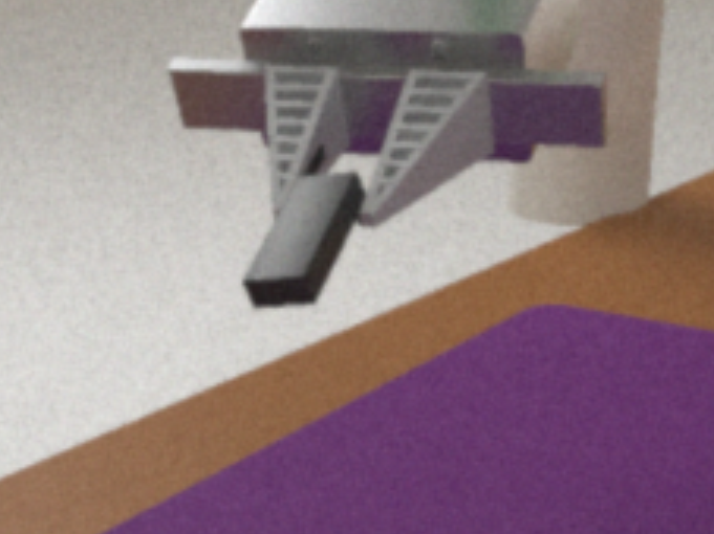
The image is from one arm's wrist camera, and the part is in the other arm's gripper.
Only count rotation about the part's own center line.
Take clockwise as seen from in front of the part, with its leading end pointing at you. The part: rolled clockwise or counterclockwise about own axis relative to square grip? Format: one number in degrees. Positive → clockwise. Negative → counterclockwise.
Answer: -10

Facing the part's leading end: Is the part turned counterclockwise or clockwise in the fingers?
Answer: counterclockwise
